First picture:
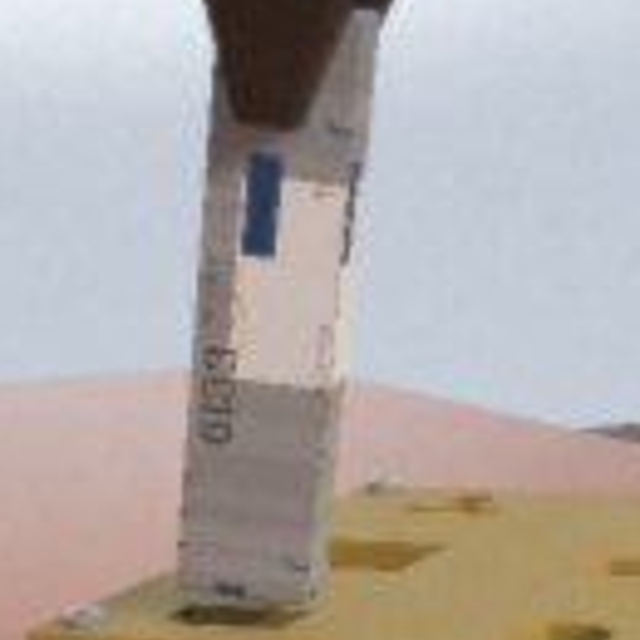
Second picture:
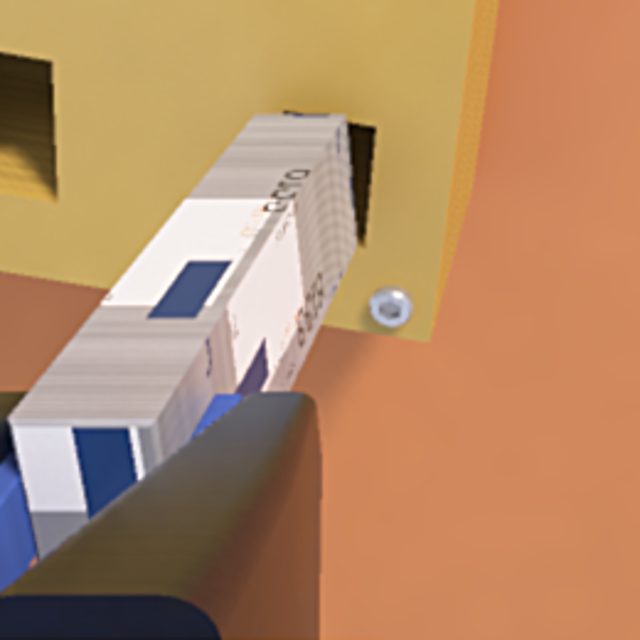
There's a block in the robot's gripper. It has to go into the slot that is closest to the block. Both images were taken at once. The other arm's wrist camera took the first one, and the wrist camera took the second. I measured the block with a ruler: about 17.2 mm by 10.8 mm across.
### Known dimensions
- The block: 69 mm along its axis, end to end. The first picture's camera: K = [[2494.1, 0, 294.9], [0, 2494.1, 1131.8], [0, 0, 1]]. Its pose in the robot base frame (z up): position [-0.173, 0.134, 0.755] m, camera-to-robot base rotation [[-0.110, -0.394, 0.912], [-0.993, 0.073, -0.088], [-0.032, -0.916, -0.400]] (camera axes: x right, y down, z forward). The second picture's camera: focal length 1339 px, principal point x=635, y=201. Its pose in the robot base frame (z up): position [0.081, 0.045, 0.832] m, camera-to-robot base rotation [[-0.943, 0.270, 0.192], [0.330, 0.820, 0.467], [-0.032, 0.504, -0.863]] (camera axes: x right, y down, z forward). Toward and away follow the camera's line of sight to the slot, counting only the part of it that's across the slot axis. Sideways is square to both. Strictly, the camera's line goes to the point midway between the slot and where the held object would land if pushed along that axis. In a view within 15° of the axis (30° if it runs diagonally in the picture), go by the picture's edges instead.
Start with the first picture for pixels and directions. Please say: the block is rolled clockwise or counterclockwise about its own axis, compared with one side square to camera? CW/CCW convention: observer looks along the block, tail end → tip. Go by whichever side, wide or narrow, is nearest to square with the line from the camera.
Clockwise

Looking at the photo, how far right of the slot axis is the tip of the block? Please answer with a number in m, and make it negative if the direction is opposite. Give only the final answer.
+0.0023

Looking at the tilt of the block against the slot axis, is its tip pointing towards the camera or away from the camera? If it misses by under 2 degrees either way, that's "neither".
Away

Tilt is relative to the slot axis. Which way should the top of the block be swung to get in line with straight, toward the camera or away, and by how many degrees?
Away from the camera, 4°

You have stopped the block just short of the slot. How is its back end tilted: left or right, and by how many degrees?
Right, 7°

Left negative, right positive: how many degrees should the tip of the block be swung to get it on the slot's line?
7°

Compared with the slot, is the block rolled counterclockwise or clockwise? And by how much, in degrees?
Counterclockwise, 11 degrees

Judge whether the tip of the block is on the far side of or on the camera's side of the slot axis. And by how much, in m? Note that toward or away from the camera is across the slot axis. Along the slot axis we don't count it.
Far side, 0.0005 m
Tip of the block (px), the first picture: x=250, y=588
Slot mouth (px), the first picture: x=234, y=616
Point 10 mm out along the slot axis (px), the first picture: x=230, y=538
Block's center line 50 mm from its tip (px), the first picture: x=285, y=179
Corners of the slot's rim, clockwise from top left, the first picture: x=152, y=621, x=190, y=603, x=314, y=611, x=279, y=629
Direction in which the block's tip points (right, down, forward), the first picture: [-0.09, 0.89, 0.45]
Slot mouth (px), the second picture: x=325, y=181
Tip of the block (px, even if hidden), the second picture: x=308, y=180
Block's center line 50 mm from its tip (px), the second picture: x=179, y=389
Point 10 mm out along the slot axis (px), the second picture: x=305, y=222
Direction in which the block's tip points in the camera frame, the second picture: [0.00, -0.38, 0.92]
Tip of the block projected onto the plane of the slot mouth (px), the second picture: x=314, y=166
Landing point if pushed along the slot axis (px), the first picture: x=251, y=614

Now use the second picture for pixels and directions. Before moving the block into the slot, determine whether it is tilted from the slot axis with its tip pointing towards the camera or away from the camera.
Away

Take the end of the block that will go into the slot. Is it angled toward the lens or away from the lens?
Away from the lens
